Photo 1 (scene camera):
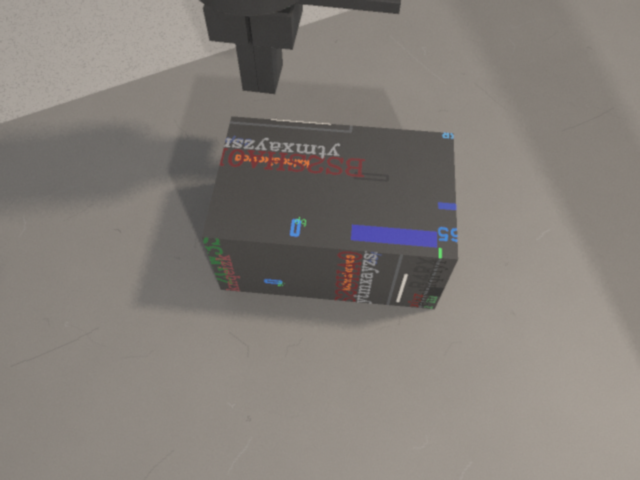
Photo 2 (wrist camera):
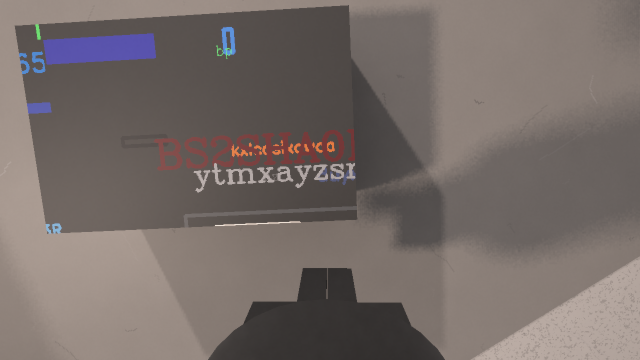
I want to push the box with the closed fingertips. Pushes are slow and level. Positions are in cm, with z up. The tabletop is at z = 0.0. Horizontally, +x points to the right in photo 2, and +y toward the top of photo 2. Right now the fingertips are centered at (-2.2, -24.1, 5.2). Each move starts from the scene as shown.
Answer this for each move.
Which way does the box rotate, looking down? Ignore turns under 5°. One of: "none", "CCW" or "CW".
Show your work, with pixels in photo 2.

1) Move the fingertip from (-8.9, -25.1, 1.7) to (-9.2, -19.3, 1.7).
Center of mass: (214, 126)
Path: (182, 280) to (169, 154)
Looking along the push, its line passes 2.4 cm left of the center of mass.
Pushing on the left turns it clockwise.
Answer: CW

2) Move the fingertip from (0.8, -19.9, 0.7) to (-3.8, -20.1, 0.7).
Center of mass: (214, 126)
Path: (392, 166) to (293, 170)
Looking along the push, its line passes 2.2 cm left of the center of mass.
Pushing on the left turns it clockwise.
Answer: CW
